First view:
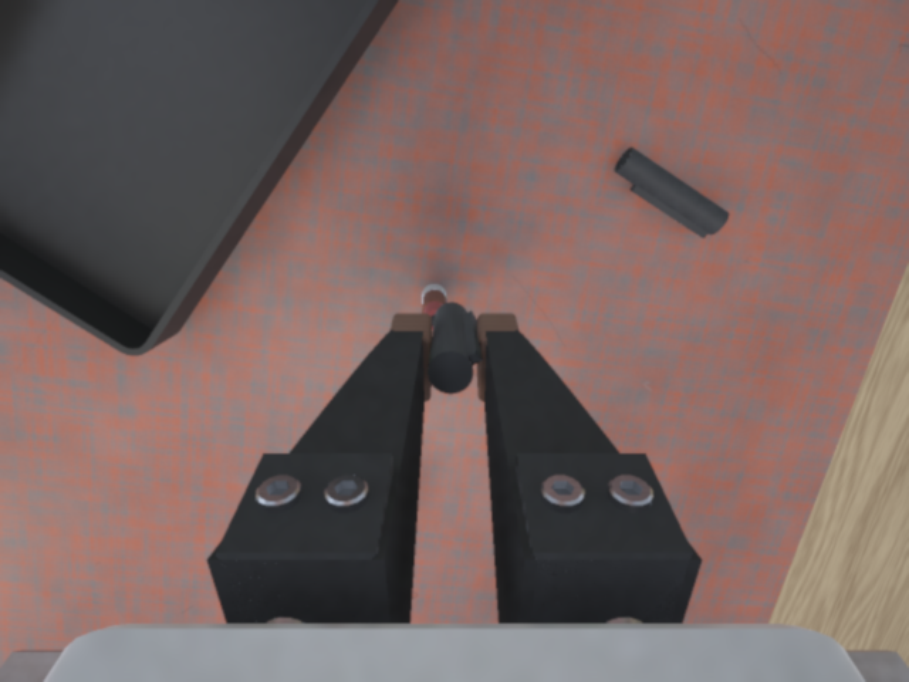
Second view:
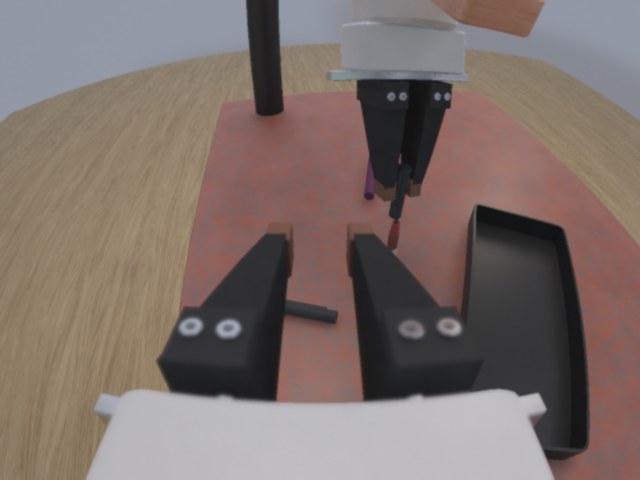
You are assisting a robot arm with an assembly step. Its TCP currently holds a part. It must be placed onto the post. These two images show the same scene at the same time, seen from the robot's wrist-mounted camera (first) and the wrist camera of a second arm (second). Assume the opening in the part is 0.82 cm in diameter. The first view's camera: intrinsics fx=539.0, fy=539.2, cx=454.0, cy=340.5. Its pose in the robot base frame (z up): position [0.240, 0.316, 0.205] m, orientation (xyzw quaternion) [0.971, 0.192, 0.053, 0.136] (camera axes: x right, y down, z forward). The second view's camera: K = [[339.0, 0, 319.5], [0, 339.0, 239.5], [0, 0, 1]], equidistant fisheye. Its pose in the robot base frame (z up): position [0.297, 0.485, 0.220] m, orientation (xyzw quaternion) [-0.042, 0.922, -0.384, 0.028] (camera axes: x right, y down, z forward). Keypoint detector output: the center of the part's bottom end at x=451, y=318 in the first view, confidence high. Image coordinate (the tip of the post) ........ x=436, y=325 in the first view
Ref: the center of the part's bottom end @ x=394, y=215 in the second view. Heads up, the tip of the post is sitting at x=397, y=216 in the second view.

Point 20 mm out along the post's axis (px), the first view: x=437, y=344
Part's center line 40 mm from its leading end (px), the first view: x=450, y=366
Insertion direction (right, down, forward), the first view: [-0.05, -0.28, 0.96]
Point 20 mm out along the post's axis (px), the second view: x=400, y=196
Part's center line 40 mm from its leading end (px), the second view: x=403, y=171
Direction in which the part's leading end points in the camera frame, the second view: [-0.02, 0.74, 0.67]
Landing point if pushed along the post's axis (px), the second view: x=394, y=219
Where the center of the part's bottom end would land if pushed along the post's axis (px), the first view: x=450, y=314
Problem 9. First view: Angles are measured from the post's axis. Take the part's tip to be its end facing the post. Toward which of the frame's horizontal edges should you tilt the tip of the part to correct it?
Toward the bottom edge
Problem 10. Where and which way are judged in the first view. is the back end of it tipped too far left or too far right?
left
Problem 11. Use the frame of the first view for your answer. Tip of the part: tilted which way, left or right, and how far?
3° to the right
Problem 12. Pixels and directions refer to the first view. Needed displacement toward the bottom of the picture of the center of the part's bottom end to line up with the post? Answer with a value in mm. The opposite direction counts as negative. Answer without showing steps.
3.4
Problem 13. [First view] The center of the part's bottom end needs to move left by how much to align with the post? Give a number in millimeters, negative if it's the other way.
4.5
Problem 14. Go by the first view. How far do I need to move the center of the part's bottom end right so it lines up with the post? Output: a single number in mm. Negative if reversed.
-4.5
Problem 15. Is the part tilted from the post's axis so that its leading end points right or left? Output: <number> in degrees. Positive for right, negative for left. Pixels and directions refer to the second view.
-2
